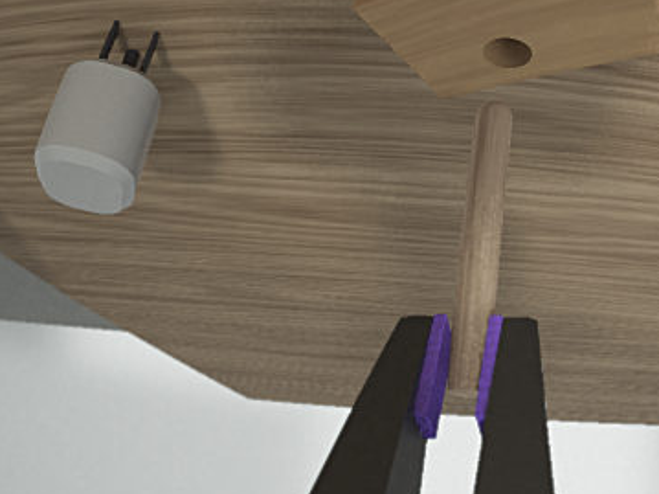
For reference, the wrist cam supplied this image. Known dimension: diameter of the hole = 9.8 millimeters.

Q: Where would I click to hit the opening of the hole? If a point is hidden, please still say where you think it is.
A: (507, 53)

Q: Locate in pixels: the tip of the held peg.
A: (495, 104)

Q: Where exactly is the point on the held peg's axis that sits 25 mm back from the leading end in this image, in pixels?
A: (483, 215)

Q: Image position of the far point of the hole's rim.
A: (505, 68)

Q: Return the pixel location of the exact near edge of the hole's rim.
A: (509, 38)

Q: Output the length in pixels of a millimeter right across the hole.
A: 5.1

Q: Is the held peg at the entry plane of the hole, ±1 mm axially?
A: no

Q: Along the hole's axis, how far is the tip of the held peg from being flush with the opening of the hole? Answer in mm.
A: 7 mm

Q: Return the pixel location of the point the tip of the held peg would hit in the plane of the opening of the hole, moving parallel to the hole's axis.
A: (498, 78)

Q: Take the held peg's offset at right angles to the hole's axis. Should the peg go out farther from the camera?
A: No

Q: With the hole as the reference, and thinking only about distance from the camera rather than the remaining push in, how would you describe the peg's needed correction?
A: Closer to the camera

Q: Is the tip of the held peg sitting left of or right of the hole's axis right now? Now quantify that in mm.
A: 1 mm left
